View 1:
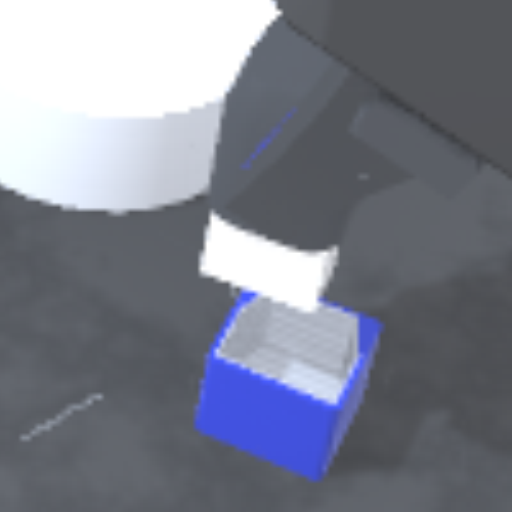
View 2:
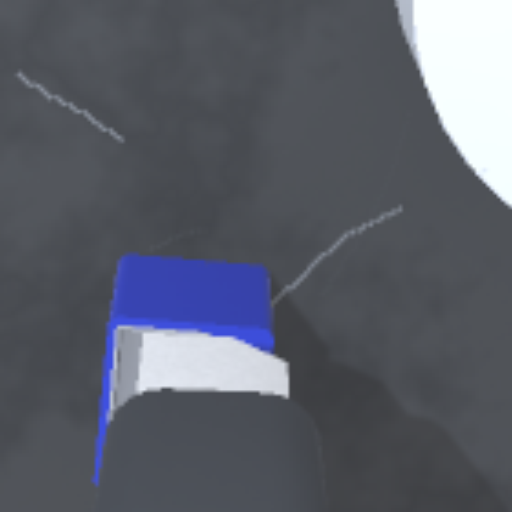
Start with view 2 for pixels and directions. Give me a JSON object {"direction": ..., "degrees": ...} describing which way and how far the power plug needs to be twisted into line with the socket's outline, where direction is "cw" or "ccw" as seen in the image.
{"direction": "cw", "degrees": 2.2}

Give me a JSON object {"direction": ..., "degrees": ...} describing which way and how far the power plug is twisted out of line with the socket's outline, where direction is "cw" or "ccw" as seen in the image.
{"direction": "ccw", "degrees": 2.2}

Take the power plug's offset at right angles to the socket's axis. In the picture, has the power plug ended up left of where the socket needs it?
No

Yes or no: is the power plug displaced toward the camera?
Yes

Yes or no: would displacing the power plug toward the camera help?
No

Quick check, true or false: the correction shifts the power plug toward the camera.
False
